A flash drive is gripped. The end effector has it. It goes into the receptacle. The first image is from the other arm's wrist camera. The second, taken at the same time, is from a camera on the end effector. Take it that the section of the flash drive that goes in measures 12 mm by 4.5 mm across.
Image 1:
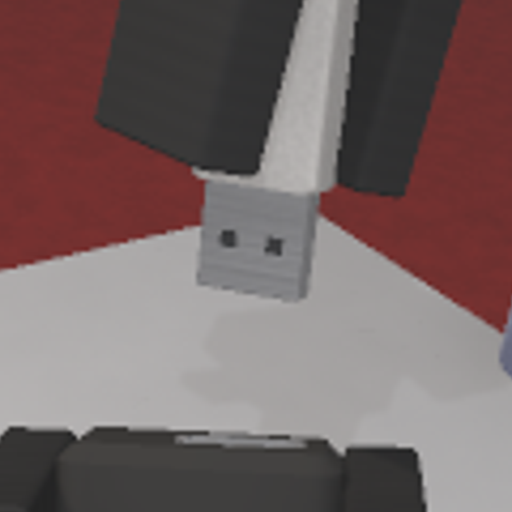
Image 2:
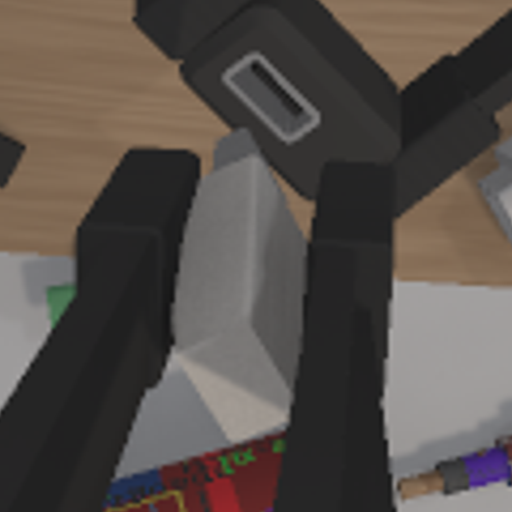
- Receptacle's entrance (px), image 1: (240, 441)
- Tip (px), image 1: (252, 290)
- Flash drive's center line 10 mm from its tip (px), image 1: (261, 201)
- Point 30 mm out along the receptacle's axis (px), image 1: (252, 171)
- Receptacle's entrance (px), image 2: (272, 98)
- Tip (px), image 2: (251, 170)
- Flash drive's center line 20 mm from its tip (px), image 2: (247, 244)
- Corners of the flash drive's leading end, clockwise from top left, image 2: (214, 139), (245, 125), (288, 200), (257, 214)
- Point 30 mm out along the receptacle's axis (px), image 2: (253, 227)
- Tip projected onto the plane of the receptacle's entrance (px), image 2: (262, 101)
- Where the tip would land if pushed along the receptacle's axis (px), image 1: (245, 440)
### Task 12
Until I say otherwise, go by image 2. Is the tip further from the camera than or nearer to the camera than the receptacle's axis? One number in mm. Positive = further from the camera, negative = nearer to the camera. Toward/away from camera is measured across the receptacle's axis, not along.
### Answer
0.8
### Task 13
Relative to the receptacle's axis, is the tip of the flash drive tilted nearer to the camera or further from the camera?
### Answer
Further
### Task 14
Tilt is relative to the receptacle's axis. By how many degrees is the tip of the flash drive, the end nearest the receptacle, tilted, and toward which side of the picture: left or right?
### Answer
3° to the left
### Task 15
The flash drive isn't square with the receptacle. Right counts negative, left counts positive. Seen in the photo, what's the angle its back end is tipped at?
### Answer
-3°
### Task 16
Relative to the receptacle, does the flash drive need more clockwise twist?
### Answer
No.
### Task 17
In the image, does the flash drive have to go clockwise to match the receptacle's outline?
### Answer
No.
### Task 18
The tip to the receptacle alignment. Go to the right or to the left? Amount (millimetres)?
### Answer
1.3 mm right
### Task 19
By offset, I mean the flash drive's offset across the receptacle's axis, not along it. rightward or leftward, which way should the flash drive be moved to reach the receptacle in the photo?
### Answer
rightward
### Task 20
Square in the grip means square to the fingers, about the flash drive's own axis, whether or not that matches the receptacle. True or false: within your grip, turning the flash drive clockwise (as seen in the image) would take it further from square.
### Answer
False
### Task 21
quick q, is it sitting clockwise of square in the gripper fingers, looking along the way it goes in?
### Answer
no
